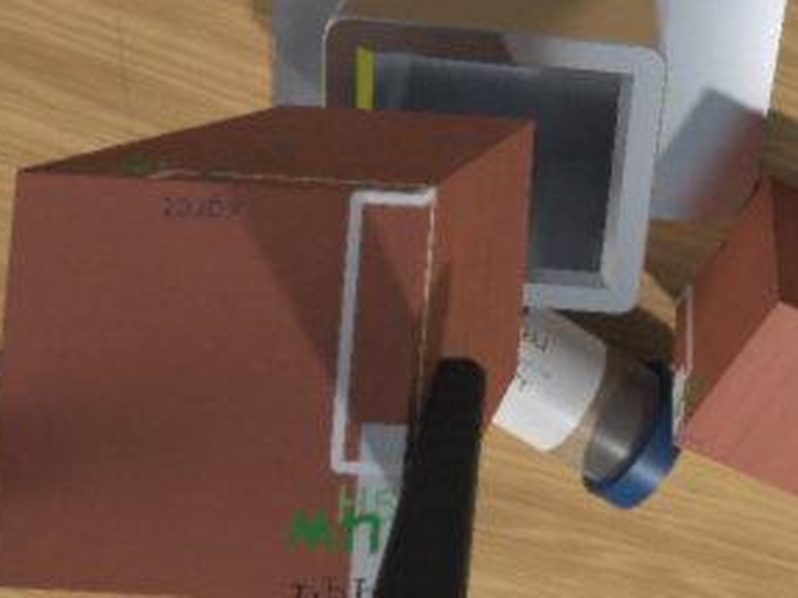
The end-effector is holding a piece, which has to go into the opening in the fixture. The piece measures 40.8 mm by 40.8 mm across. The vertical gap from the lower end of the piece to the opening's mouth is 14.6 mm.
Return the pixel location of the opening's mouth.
[490, 174]

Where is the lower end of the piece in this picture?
[401, 237]

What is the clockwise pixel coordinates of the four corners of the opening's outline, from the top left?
[369, 58], [621, 83], [599, 280], [366, 260]

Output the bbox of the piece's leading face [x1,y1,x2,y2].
[265, 104, 535, 371]

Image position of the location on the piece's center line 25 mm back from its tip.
[360, 268]

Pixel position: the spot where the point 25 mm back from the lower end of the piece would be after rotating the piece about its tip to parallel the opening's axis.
[366, 345]

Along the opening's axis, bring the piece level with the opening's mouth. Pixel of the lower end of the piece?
[418, 184]

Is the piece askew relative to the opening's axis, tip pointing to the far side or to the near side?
far side

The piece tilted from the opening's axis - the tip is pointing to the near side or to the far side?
far side

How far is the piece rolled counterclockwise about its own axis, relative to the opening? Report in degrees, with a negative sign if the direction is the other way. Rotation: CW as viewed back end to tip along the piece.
+3

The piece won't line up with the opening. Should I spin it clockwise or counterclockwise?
Spin it 3° clockwise.

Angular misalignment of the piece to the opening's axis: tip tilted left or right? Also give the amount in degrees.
8 deg right

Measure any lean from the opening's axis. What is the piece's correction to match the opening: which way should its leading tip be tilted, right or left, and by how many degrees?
Left, 8 degrees

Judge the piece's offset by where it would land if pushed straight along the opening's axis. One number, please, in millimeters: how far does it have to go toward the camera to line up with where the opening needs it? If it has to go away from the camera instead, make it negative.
+5.7 mm

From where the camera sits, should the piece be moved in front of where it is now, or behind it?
in front
